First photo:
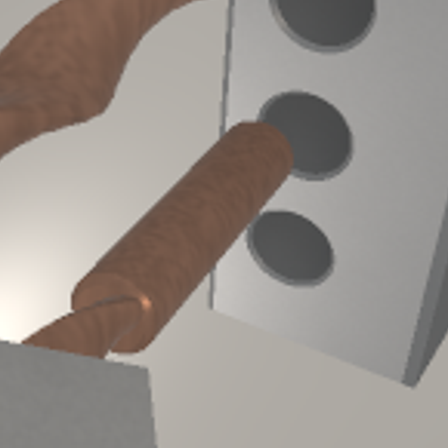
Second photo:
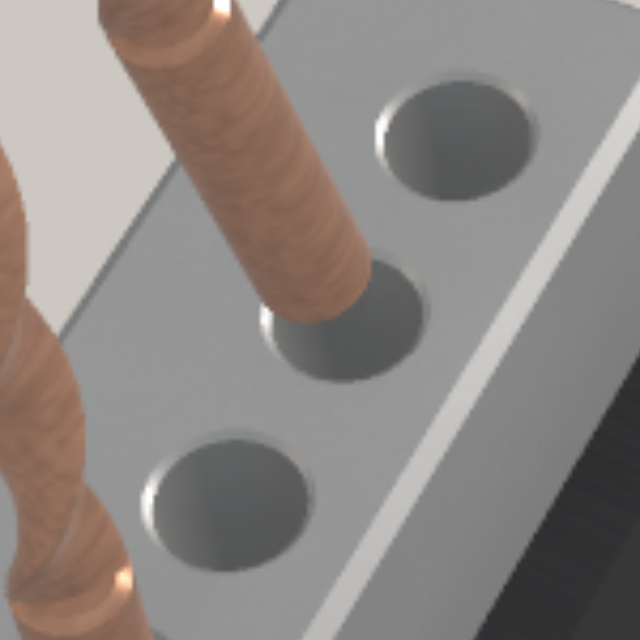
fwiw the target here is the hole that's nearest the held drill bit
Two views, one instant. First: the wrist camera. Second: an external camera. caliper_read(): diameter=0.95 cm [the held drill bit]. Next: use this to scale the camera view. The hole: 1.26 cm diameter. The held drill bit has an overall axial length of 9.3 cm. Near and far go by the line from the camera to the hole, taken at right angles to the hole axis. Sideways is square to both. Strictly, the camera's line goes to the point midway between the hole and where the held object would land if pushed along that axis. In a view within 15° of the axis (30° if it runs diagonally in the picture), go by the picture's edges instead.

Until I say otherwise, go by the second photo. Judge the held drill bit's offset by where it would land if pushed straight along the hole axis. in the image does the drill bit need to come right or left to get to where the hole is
right
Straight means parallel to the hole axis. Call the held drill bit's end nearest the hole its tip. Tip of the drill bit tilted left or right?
Right
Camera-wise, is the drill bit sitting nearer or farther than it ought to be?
nearer
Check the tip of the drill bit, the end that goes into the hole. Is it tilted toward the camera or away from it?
Away from it
